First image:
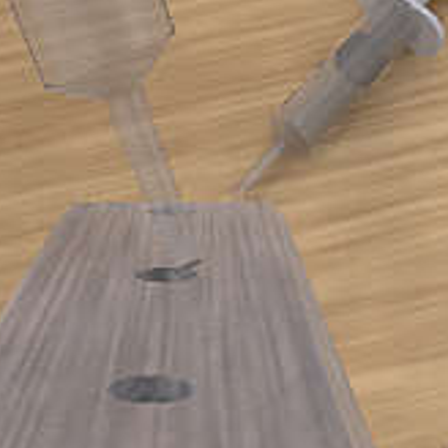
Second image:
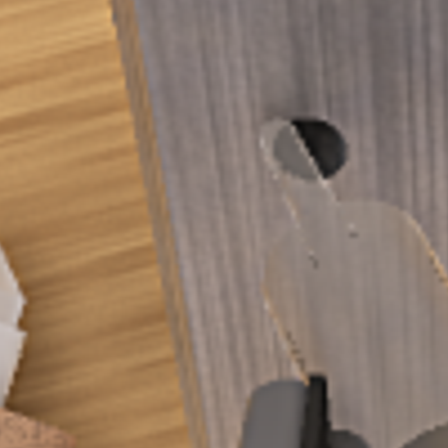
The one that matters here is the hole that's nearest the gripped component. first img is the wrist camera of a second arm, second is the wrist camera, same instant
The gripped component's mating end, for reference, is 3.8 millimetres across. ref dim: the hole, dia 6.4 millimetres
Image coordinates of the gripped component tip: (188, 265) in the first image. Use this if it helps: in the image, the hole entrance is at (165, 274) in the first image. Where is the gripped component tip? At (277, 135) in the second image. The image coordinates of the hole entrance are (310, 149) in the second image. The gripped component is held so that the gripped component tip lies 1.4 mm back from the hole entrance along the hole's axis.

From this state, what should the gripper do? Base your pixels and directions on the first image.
Swing the gripped component's tail end 21° to the right, pivoting on its tip. Move the gripped component 2.3 mm to the left and 2.4 mm away from the viewer. Then guide it straight in.

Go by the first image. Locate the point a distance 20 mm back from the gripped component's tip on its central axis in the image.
(109, 59)

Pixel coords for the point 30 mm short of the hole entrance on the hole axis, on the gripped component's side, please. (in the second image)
(274, 384)

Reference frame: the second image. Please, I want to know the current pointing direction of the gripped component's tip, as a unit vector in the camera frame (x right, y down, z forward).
[-0.33, -0.67, 0.66]

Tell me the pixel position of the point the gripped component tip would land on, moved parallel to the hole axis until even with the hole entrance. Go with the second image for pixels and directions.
(279, 125)

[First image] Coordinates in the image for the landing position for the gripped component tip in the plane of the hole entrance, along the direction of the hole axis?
(188, 280)

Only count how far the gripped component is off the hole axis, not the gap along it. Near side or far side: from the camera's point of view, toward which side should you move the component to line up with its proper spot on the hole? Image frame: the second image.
Far side
